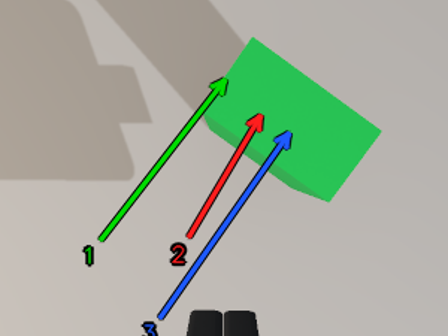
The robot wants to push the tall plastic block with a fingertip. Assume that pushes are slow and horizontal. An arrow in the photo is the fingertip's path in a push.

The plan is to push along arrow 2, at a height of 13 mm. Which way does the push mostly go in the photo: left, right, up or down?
up

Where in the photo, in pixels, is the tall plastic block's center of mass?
(276, 130)

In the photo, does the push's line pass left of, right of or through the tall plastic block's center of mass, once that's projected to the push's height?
Left of it

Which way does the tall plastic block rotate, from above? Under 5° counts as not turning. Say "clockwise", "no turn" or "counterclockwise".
clockwise
